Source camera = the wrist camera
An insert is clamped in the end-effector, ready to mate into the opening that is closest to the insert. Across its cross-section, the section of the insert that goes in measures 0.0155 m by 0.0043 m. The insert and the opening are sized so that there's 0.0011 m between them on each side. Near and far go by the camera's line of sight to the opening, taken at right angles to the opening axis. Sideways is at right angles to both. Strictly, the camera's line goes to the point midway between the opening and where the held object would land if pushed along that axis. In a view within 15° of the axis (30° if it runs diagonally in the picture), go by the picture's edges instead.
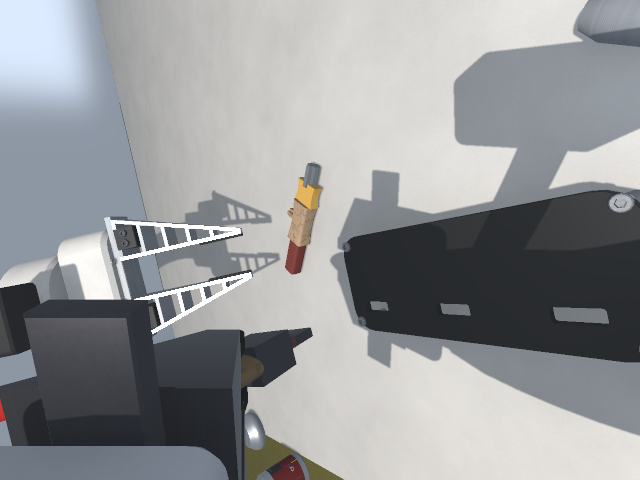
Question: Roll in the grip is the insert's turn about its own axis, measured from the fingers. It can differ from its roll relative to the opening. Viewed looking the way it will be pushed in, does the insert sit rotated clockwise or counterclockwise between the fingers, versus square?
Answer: counterclockwise

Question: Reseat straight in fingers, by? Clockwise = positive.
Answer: +21°

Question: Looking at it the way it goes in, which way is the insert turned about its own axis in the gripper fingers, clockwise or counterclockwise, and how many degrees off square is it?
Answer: 21° counterclockwise

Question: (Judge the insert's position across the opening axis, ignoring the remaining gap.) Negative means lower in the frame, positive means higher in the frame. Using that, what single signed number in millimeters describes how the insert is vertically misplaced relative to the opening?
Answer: +2.8 mm

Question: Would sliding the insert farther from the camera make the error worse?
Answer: No

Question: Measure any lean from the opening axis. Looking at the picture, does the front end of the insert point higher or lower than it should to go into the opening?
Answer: higher

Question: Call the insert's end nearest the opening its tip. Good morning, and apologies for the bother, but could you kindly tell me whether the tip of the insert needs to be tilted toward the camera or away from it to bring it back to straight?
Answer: Toward
